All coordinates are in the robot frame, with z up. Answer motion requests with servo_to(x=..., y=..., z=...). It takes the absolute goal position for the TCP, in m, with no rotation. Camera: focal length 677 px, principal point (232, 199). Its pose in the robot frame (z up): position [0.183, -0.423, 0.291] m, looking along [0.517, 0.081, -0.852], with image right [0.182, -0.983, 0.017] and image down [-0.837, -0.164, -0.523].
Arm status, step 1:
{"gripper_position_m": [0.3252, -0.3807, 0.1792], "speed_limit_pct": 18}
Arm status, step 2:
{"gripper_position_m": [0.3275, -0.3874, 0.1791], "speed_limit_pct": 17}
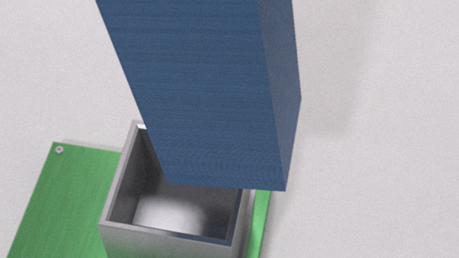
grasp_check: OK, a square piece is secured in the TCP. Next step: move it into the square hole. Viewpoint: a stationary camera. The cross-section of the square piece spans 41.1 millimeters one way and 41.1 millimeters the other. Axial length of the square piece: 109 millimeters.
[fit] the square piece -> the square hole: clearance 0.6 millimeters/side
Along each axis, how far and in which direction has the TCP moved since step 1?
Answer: [0.0023, -0.0067, -0.0001]

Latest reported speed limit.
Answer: 17%

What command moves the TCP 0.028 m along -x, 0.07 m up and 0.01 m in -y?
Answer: servo_to(x=0.2995, y=-0.3974, z=0.2491)
